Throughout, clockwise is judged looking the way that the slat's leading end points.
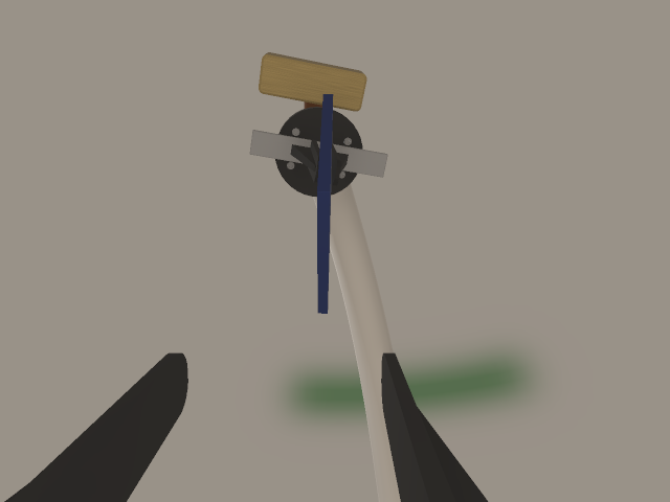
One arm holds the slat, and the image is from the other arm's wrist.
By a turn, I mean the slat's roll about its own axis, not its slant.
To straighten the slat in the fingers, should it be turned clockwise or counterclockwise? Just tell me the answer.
counterclockwise
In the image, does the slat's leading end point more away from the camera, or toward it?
toward
